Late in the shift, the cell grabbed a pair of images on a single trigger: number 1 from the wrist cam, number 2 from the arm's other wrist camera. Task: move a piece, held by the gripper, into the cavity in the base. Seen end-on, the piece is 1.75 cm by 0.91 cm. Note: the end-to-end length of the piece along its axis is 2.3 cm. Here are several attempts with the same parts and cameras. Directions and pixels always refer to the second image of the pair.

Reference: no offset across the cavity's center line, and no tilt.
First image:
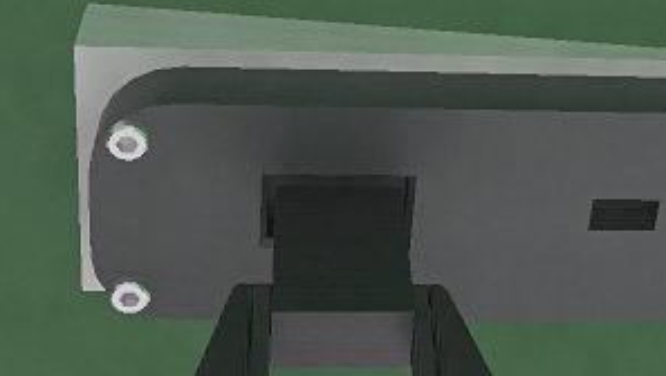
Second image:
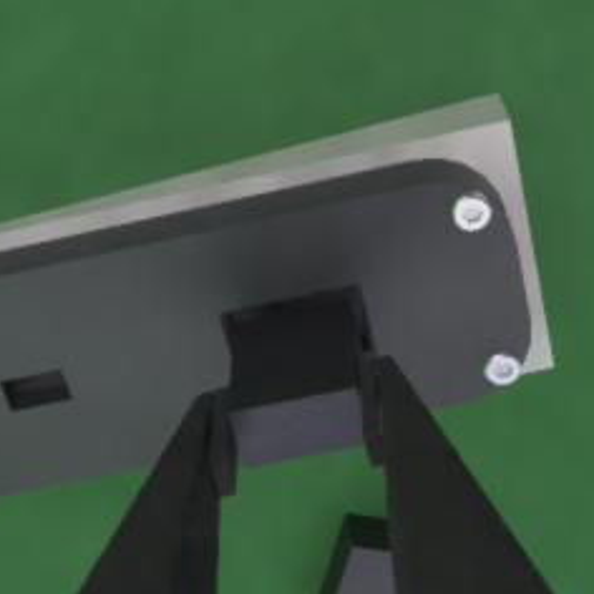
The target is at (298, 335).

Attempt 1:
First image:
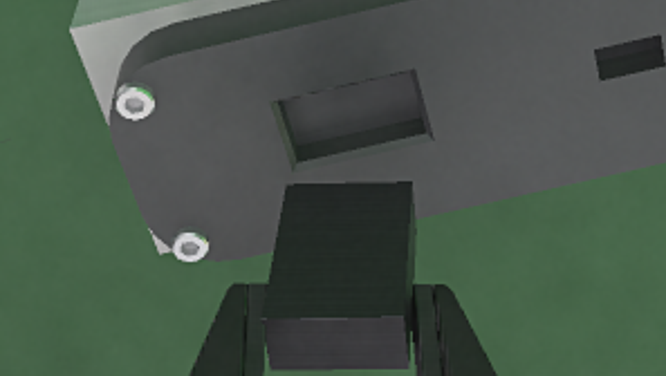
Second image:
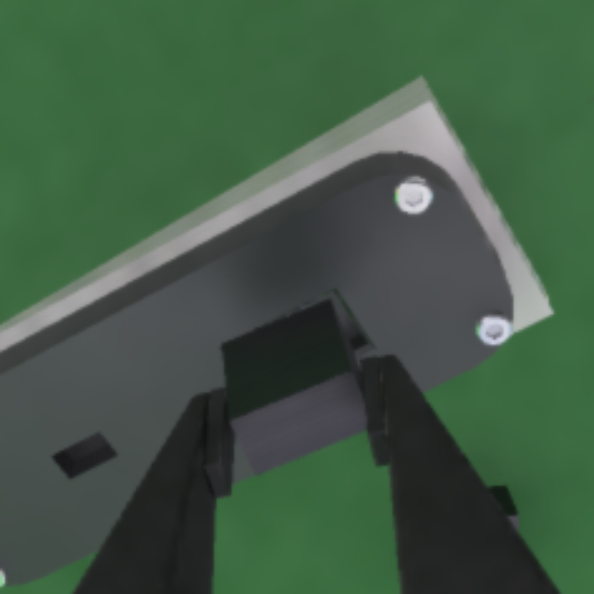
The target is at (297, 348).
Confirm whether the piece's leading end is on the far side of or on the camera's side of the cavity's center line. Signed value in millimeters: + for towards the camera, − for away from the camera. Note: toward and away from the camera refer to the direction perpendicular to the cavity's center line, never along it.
+6.8
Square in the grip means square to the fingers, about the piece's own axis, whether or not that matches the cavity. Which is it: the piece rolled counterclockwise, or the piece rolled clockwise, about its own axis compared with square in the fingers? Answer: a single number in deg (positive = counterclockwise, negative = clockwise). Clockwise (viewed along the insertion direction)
+9
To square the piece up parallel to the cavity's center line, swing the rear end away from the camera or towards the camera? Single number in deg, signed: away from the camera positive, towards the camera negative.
+6
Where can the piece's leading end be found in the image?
(287, 346)

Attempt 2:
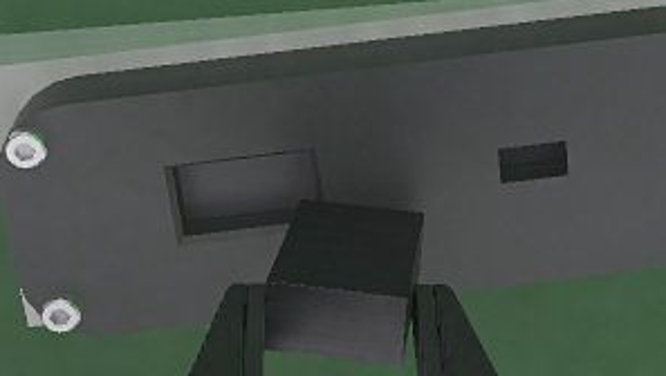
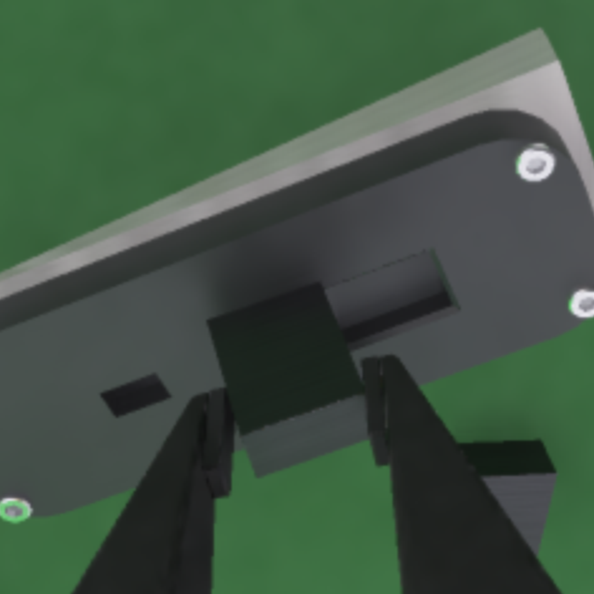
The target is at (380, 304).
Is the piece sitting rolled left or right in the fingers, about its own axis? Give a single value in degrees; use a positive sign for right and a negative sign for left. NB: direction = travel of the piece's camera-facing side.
+1
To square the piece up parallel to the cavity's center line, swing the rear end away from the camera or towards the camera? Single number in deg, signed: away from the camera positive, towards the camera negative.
-5
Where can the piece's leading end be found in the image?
(270, 321)

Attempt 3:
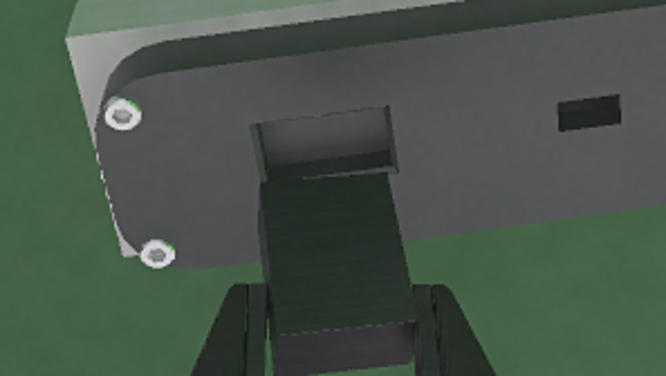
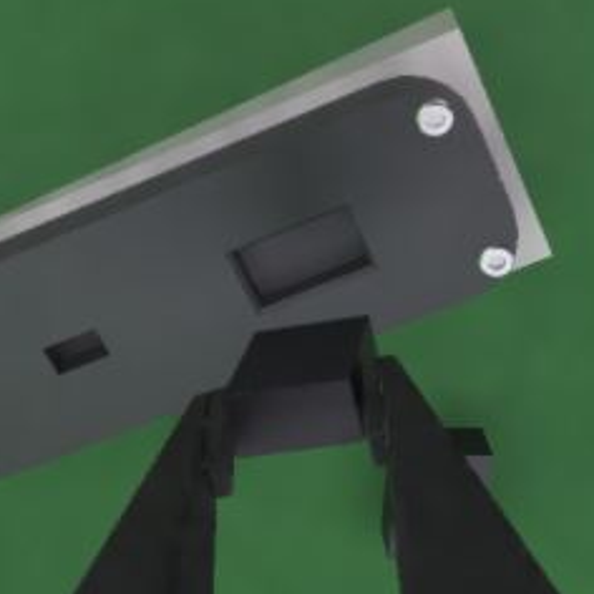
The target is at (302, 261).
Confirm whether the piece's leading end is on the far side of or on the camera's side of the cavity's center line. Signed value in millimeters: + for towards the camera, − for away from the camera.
-5.4
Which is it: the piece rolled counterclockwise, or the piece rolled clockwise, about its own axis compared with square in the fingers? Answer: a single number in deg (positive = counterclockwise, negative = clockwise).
-1
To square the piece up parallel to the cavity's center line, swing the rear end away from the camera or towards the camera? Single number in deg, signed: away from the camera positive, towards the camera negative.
+10
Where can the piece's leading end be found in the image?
(318, 351)

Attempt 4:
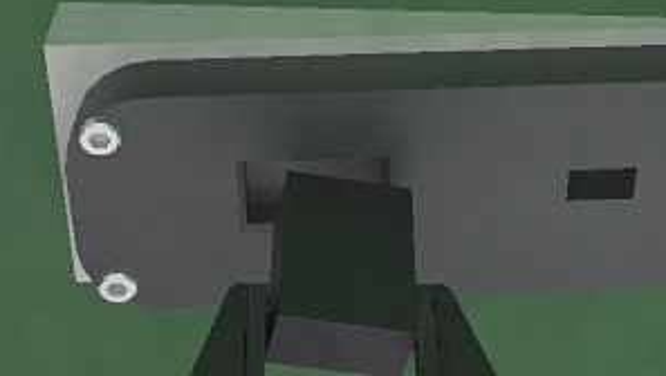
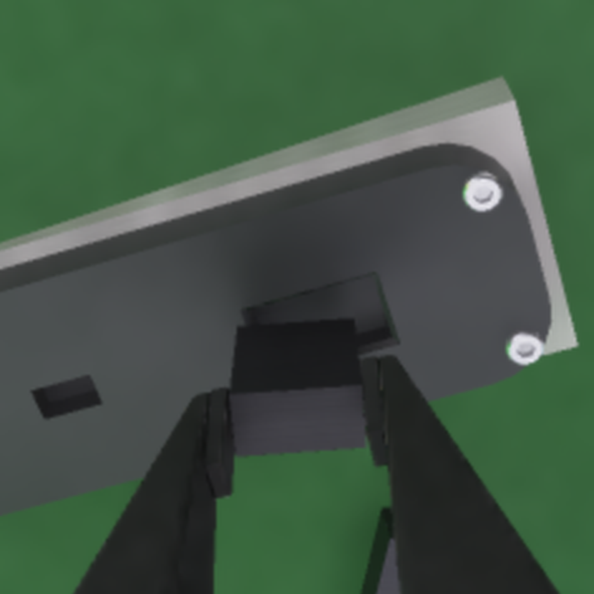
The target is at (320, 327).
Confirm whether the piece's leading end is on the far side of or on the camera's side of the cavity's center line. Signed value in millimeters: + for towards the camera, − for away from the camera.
-2.2
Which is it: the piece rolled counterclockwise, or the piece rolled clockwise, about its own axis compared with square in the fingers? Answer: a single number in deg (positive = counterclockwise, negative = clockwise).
-9
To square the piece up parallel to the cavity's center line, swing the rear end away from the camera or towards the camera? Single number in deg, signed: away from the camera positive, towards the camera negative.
+7
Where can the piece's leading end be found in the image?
(298, 350)

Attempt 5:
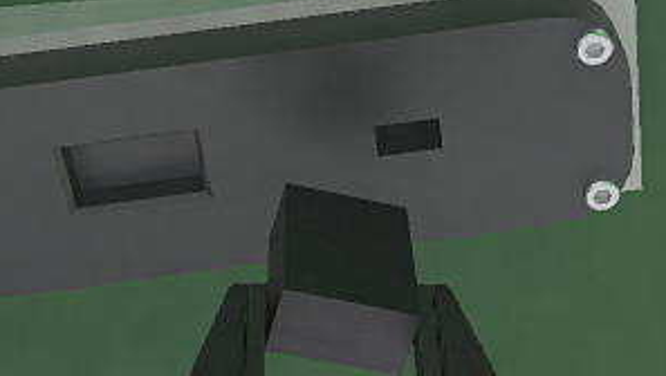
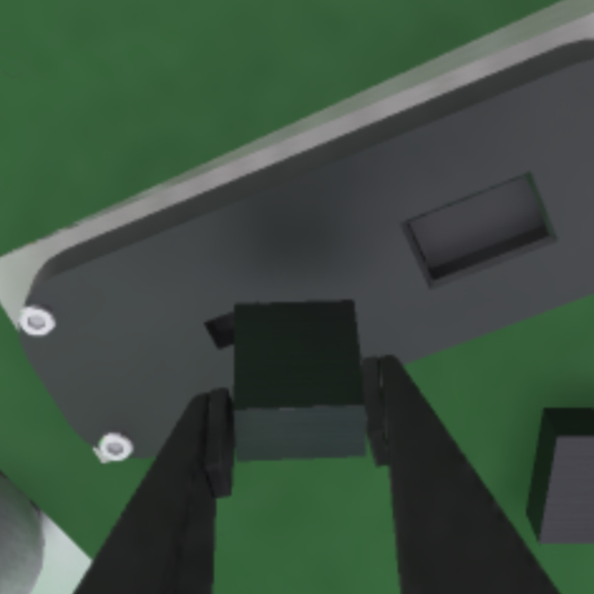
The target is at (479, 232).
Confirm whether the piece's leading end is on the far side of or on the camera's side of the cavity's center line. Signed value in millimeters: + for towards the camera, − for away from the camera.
-4.4
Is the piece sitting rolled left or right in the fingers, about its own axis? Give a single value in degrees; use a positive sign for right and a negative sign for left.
+12
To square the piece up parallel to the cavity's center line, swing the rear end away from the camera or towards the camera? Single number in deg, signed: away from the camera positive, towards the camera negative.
-7
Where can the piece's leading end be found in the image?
(294, 326)
